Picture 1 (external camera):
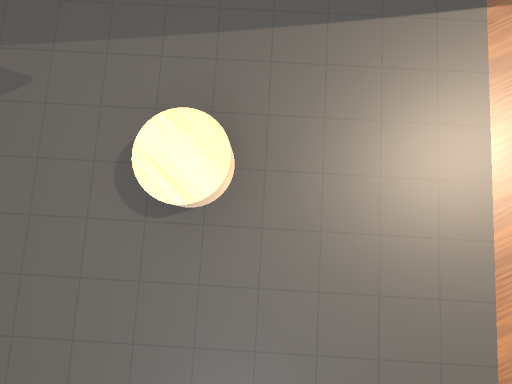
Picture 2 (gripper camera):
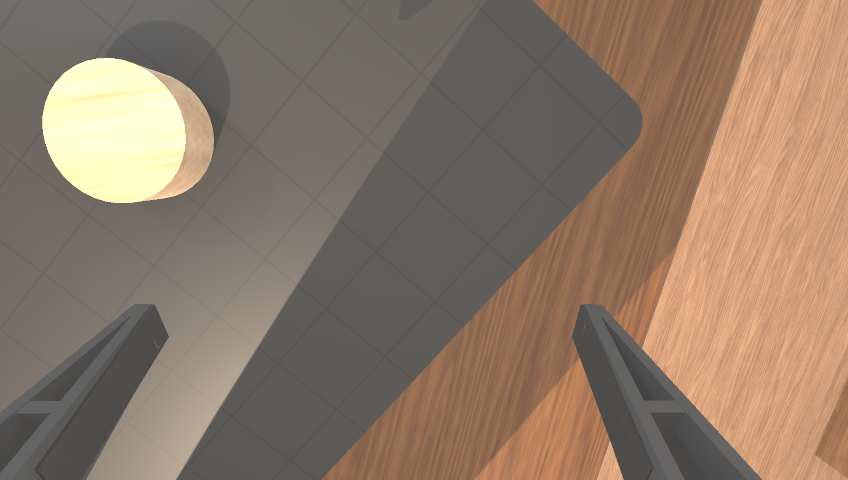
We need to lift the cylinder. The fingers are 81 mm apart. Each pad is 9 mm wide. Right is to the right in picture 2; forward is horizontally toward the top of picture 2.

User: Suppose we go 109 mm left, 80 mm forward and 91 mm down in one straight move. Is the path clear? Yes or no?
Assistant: Yes
